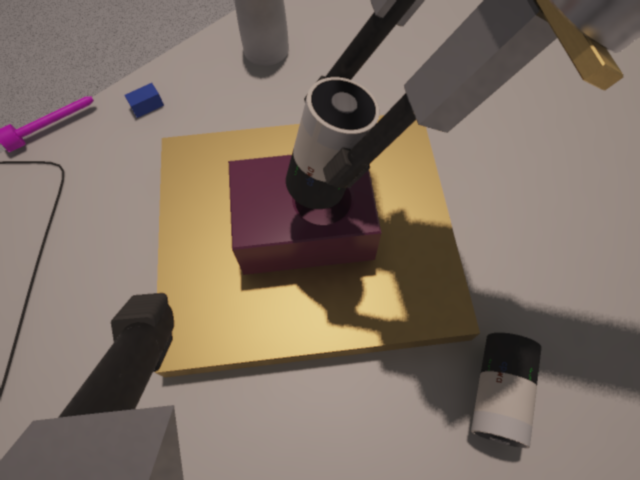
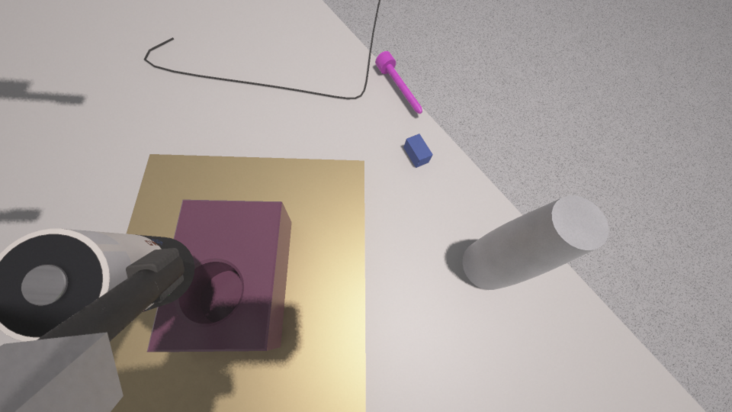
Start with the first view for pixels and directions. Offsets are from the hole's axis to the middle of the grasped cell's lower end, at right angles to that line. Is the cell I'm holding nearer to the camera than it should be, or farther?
It's nearer than it should be.
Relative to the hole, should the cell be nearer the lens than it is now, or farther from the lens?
Farther
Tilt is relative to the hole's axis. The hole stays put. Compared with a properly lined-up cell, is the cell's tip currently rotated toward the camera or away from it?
The tip is rotated 4° toward the camera.
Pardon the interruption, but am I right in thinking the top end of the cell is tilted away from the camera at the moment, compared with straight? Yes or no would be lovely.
Yes
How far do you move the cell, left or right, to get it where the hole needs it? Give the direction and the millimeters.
5 mm right
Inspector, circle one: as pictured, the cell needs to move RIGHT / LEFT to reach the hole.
Right
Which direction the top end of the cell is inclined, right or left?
It is inclined to the right.
